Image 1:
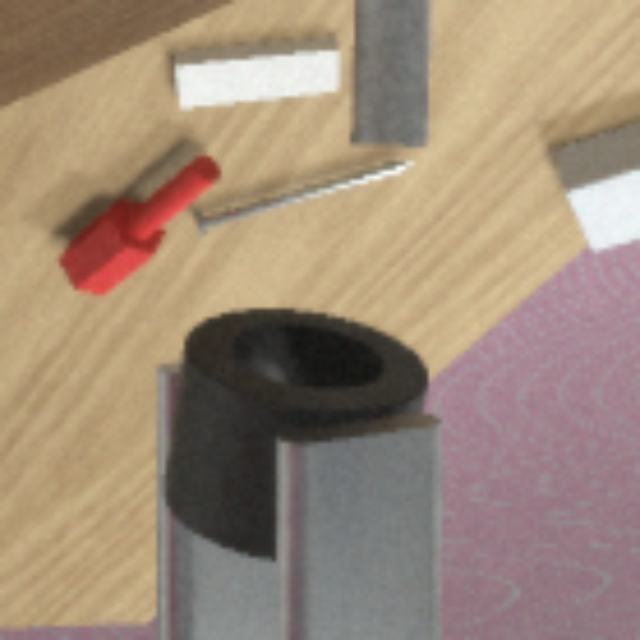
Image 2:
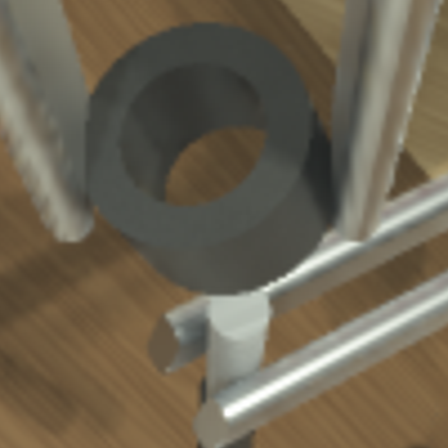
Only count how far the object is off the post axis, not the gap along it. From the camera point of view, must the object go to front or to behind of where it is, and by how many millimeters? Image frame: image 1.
To behind, 2 mm

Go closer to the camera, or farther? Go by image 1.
Farther.

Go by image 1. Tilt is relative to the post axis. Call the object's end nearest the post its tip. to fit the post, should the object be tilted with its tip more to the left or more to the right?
left

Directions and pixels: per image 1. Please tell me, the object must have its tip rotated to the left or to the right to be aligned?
To the left.

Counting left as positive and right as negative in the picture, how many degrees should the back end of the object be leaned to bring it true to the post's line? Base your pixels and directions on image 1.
-7.9°

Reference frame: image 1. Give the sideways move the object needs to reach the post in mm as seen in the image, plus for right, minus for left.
+8 mm

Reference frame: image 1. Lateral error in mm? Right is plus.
-8 mm

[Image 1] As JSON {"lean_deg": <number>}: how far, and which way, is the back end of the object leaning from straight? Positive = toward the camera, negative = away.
{"lean_deg": -13.9}

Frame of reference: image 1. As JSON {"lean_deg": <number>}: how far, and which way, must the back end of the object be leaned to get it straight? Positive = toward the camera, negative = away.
{"lean_deg": 13.9}

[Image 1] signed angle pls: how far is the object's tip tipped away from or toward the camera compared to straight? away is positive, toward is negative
-13.9°
